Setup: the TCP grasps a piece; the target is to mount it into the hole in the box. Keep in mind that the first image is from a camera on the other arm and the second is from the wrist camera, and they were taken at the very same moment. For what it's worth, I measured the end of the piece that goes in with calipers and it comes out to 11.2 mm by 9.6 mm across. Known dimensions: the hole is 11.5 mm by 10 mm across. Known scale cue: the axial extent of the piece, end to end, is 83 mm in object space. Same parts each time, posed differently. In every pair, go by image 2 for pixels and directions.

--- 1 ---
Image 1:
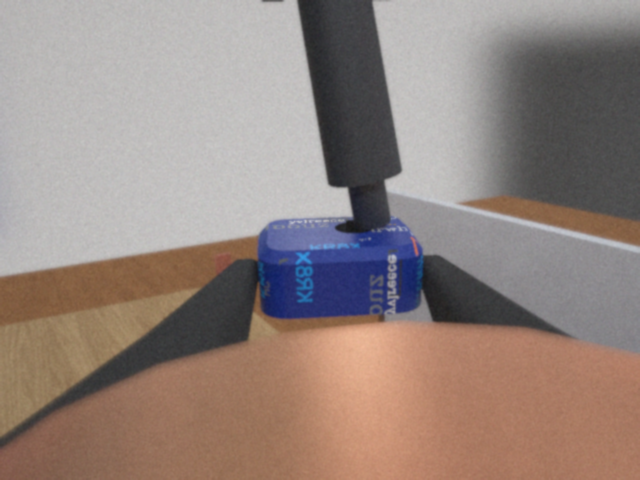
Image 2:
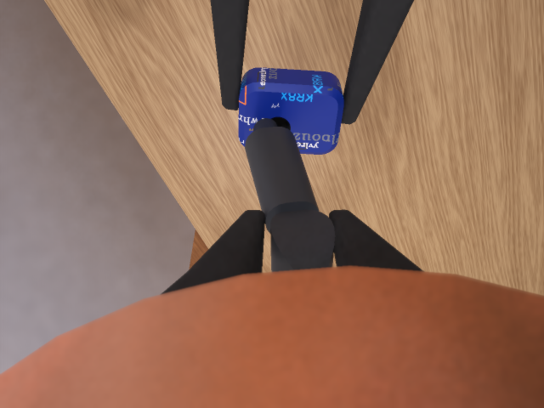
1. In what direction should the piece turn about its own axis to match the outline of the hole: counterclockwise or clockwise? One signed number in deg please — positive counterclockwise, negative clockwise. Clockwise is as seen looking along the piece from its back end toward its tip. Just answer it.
-4.0

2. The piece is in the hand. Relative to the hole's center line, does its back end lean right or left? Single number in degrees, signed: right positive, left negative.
9.9

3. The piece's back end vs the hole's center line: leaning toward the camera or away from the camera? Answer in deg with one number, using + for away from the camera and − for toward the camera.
0.3
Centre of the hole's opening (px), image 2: (277, 128)

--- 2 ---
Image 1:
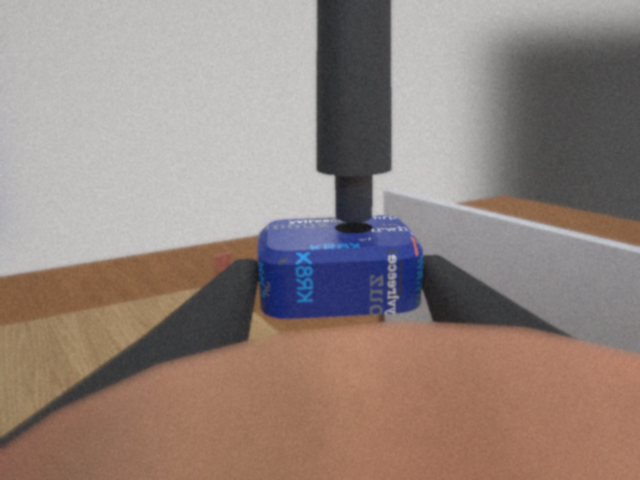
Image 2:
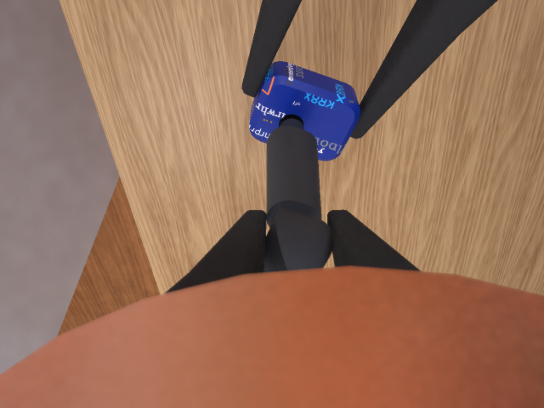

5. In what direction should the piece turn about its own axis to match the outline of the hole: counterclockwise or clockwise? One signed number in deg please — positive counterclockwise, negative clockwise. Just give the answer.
0.0

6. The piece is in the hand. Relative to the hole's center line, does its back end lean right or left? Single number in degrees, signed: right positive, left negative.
-0.1

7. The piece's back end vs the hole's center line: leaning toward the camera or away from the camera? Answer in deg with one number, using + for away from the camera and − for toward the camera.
0.0
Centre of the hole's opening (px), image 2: (291, 125)

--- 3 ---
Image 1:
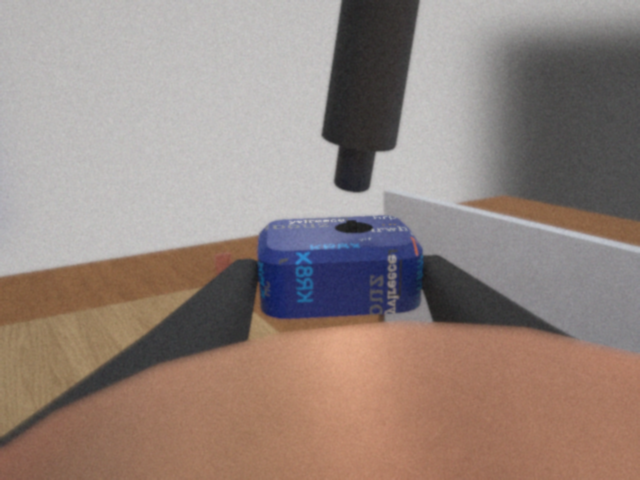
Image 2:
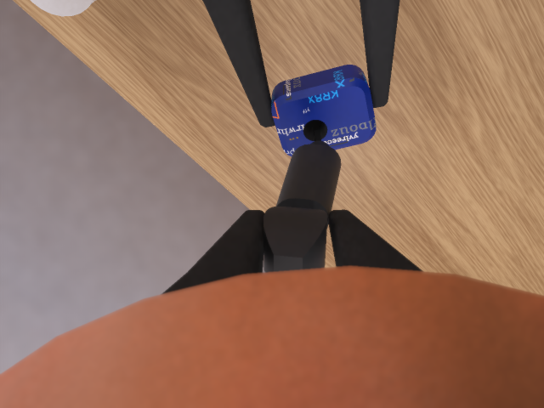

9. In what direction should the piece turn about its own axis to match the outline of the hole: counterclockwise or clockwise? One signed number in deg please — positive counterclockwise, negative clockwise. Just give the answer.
14.9

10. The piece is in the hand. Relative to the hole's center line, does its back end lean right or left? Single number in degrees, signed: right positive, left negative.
-8.1

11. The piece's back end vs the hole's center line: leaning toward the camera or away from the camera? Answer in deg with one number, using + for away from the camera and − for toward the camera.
-9.9
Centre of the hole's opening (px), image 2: (315, 130)

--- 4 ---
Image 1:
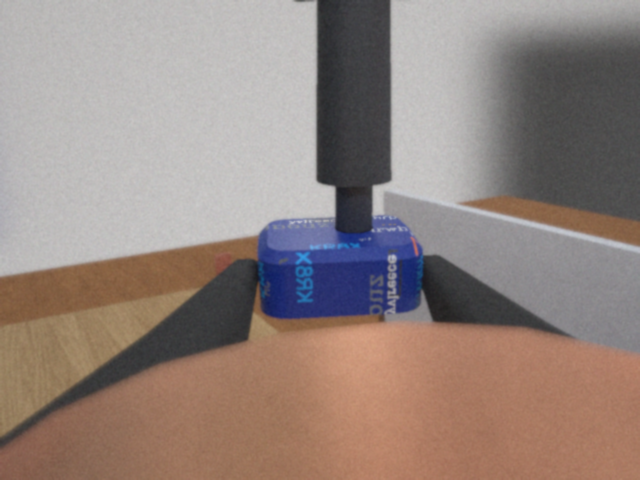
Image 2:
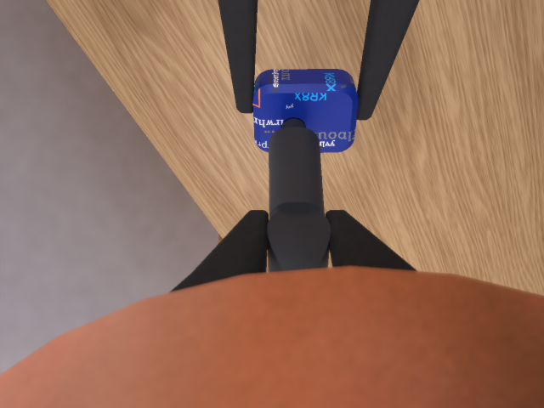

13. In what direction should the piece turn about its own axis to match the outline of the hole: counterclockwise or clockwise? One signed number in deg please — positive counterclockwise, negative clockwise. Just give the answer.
0.0

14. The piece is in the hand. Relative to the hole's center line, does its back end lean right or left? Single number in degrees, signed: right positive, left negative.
0.0

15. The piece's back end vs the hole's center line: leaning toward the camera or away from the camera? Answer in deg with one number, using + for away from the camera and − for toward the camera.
0.0
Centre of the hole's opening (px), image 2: (293, 128)
